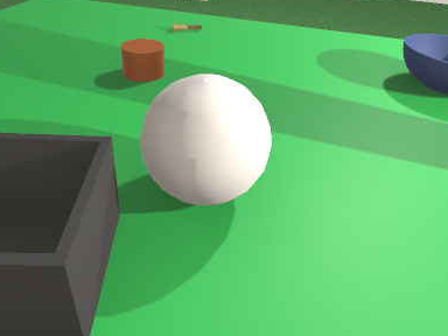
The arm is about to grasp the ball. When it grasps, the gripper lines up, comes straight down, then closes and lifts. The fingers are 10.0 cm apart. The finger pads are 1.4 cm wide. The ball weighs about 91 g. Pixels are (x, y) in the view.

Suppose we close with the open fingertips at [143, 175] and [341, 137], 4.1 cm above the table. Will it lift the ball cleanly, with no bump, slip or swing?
No
